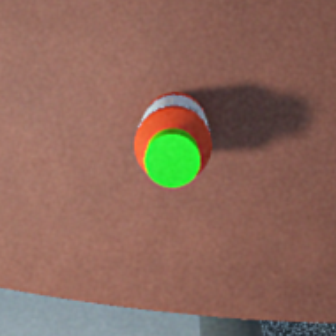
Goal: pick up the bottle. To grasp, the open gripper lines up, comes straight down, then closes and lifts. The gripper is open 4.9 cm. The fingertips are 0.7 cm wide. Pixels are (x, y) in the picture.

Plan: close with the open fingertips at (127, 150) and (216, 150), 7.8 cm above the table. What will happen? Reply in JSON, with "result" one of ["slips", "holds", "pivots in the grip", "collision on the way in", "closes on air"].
{"result": "holds"}
